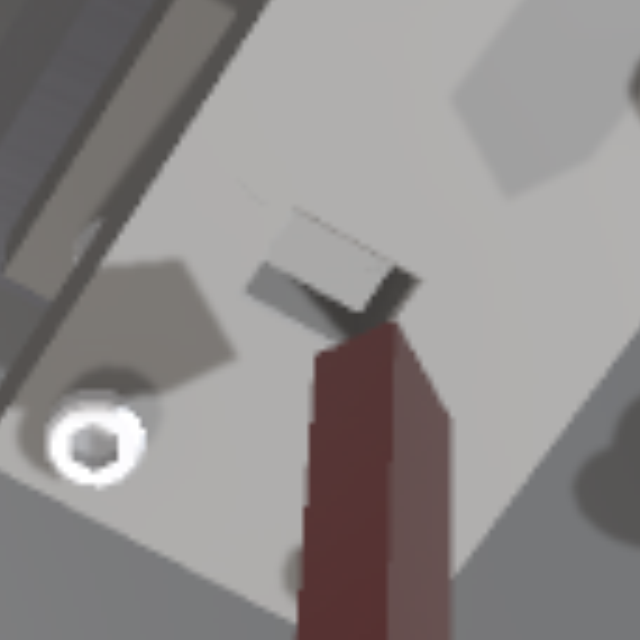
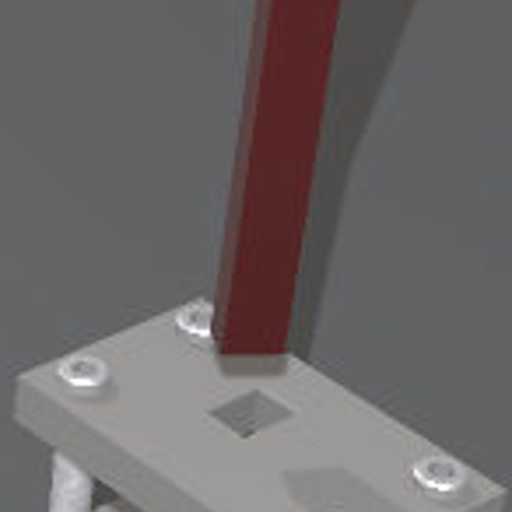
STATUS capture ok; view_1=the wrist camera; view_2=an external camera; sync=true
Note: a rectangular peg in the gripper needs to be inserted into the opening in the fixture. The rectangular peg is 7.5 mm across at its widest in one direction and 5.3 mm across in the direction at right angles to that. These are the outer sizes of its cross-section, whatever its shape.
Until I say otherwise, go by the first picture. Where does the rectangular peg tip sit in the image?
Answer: (384, 386)
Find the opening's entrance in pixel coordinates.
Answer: (329, 287)
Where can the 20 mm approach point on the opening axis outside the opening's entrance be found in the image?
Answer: (333, 442)
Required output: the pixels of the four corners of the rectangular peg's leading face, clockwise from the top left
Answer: (314, 353), (395, 317), (452, 420), (373, 454)
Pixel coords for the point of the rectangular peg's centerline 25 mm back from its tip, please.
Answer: (377, 604)
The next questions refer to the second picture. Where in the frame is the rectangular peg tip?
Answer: (246, 344)
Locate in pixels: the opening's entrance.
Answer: (251, 411)
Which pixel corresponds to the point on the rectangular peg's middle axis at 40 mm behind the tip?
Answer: (294, 22)
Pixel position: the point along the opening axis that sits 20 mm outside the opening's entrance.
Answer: (273, 265)
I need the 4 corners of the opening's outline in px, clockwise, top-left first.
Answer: (207, 410), (258, 387), (296, 411), (244, 435)
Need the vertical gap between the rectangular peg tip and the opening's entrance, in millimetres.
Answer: 11 mm
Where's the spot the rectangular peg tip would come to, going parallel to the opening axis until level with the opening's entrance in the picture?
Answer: (235, 422)
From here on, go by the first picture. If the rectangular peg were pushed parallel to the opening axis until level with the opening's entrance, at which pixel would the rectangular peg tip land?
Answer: (379, 304)
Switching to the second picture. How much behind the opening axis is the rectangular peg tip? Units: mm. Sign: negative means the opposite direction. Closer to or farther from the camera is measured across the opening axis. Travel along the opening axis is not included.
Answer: -3
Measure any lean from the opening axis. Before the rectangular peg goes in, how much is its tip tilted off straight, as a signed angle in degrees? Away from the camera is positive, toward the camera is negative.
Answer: -2°
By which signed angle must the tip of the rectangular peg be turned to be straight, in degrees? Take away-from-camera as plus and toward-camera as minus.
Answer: +2°
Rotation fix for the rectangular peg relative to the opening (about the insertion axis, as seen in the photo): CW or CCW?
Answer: CCW
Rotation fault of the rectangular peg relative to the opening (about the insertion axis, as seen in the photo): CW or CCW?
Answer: CW
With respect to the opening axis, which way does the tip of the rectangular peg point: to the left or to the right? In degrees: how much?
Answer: 0 degrees
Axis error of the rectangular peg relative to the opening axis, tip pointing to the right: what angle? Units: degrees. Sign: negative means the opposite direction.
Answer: 0
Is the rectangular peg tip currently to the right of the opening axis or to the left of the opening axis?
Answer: Left
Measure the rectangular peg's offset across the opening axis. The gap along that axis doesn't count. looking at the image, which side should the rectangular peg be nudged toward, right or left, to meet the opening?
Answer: right
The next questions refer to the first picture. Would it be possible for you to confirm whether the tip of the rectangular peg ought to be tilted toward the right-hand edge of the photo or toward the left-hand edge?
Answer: It ought to be tilted toward the left-hand edge.
